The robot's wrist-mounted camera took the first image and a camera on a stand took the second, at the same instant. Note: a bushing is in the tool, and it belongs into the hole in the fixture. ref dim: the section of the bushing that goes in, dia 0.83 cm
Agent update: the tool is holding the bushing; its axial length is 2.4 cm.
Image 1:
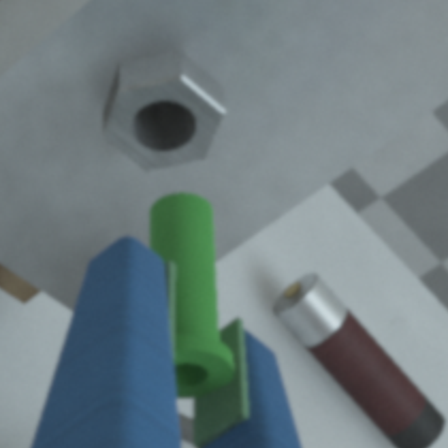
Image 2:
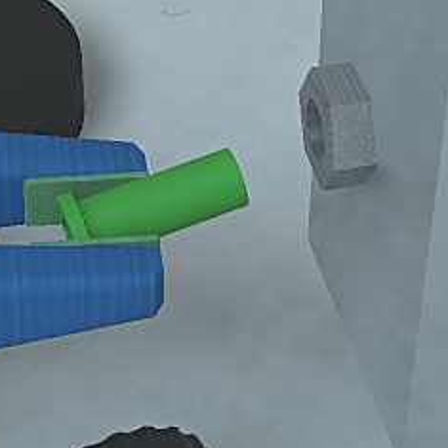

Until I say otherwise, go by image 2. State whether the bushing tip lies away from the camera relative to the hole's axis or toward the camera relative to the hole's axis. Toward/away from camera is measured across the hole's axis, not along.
toward

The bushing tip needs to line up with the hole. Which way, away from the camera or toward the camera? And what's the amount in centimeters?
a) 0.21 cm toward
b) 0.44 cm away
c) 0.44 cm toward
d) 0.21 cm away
d
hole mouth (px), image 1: (164, 126)
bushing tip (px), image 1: (181, 212)
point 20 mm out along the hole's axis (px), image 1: (169, 227)
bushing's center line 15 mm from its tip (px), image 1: (184, 310)
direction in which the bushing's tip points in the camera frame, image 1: [-0.03, -0.73, 0.68]
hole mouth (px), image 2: (315, 130)
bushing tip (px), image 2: (236, 176)
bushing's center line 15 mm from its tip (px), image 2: (132, 214)
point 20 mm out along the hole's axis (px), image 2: (171, 152)
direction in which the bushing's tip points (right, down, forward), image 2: [0.93, -0.34, 0.14]
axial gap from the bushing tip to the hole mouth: 1.21 cm
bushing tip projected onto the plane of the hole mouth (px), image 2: (323, 162)
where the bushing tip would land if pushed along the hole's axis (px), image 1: (177, 152)

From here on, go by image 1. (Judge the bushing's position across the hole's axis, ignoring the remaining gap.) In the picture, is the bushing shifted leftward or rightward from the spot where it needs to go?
It's shifted rightward.
